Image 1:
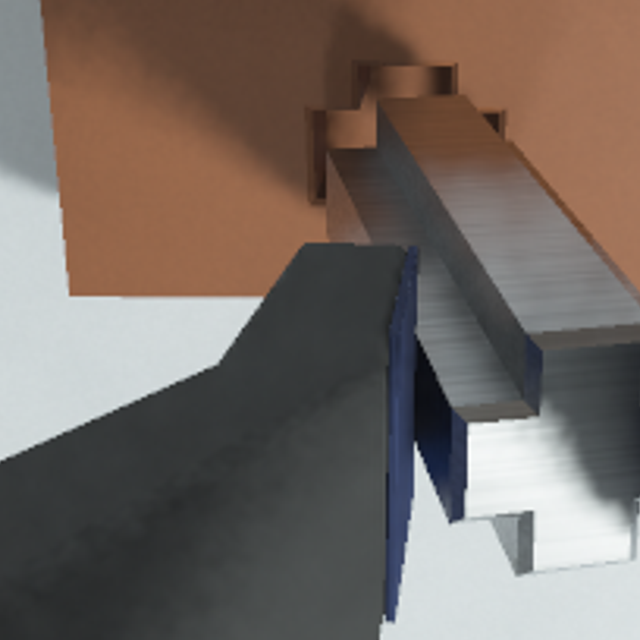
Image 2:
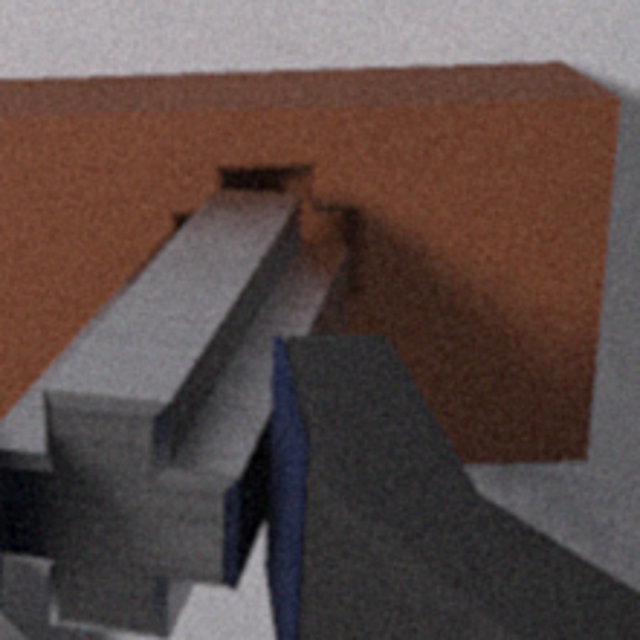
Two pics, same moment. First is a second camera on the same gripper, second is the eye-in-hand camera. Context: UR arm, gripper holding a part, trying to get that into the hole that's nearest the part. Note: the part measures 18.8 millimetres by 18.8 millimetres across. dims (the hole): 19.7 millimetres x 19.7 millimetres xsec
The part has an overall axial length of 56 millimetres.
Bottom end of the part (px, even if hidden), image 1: (417, 183)
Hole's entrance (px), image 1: (406, 157)
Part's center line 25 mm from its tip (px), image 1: (477, 281)
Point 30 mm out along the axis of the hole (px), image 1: (380, 269)
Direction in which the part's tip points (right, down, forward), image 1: [-0.28, -0.34, 0.90]
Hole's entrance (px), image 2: (268, 257)
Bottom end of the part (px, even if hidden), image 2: (258, 277)
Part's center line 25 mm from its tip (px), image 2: (204, 363)
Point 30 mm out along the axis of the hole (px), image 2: (297, 358)
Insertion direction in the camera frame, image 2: [-0.01, -0.37, 0.93]
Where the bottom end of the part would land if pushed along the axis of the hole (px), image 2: (252, 256)
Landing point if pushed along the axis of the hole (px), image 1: (422, 160)
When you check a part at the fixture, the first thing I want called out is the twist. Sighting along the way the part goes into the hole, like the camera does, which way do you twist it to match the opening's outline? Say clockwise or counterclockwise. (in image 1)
counterclockwise
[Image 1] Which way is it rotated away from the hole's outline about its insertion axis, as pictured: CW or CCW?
CW
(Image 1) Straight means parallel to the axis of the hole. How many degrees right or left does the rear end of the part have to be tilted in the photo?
15° left.
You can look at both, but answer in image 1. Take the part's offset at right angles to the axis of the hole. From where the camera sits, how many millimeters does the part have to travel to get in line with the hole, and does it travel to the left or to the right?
2 mm, to the left
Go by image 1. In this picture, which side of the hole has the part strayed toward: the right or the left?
It has strayed toward the right.
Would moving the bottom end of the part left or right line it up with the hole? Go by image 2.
Right
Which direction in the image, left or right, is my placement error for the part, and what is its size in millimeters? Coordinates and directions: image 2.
Left, 2 mm
